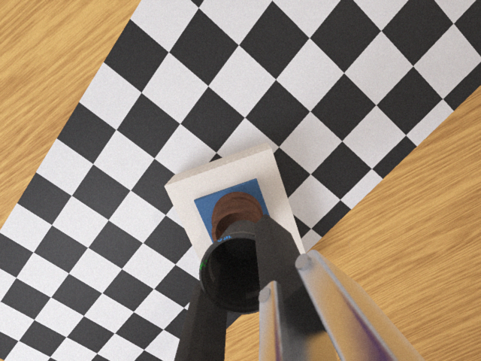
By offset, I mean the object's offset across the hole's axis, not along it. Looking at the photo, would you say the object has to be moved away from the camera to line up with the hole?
Yes
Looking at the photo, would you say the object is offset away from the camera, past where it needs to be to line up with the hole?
No
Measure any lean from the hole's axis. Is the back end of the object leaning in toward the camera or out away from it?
toward
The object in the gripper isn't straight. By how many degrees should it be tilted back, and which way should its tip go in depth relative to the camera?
9.3°, tip toward the camera
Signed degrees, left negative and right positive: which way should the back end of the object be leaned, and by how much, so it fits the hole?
+2.6°
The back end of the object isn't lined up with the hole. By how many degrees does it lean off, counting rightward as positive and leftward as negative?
-2.6°
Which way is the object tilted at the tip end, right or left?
Right
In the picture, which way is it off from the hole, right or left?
right
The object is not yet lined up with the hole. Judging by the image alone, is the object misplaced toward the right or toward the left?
Toward the right
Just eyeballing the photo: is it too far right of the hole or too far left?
It's too far right.
